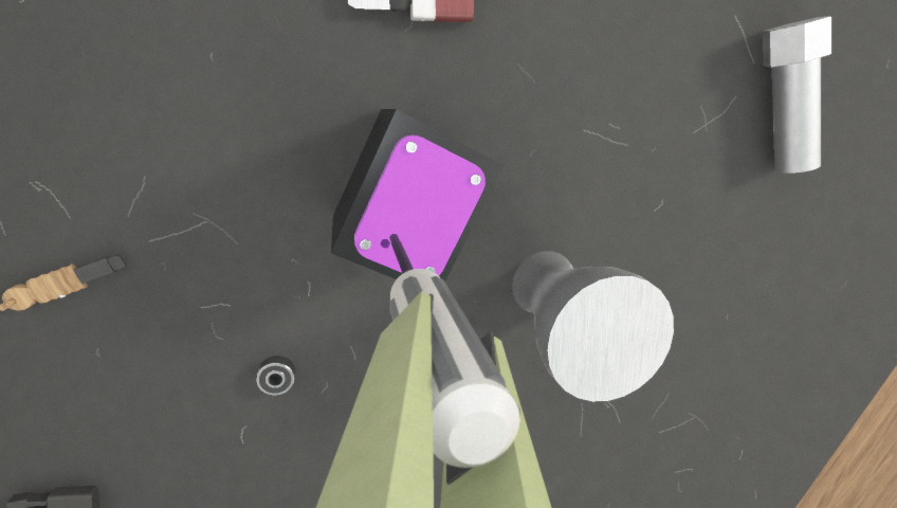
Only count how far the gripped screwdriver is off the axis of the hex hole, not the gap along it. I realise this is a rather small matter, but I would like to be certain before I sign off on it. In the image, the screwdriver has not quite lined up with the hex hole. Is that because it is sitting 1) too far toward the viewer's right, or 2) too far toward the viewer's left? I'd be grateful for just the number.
1
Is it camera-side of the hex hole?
Yes.
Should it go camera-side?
No.
